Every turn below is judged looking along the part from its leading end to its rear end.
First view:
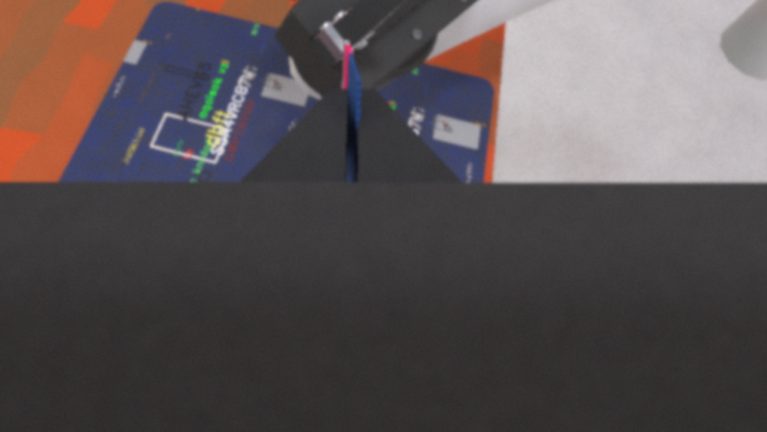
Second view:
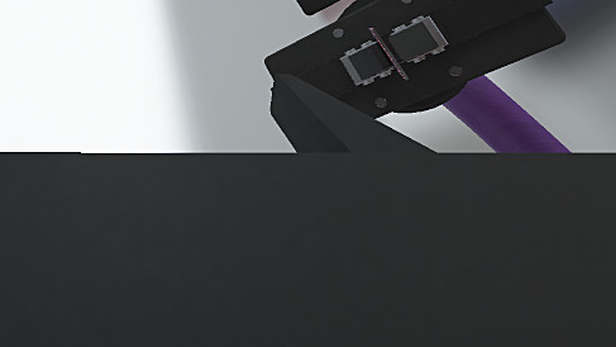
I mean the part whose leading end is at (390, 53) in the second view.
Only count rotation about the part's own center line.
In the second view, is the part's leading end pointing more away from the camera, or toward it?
toward
